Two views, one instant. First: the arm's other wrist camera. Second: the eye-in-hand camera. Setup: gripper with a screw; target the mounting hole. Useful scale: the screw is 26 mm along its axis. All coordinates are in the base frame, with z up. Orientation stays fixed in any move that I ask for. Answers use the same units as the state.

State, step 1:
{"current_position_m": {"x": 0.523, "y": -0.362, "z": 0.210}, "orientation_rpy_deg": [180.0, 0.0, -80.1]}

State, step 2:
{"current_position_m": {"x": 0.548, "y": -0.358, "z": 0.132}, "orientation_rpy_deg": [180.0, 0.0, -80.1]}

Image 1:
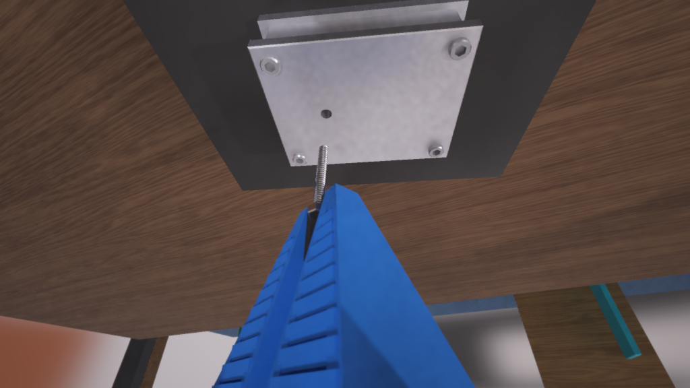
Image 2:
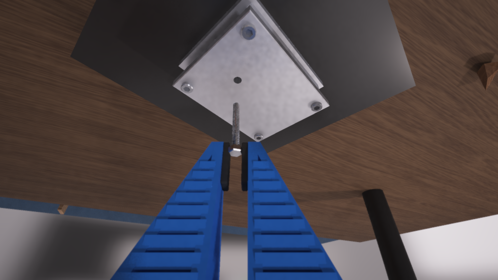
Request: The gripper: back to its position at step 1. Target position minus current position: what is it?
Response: {"x": -0.025, "y": -0.004, "z": 0.078}
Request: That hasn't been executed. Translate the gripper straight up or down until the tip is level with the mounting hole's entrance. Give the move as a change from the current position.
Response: {"x": 0.000, "y": 0.000, "z": -0.017}
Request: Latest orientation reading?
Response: [180.0, 0.0, -80.1]
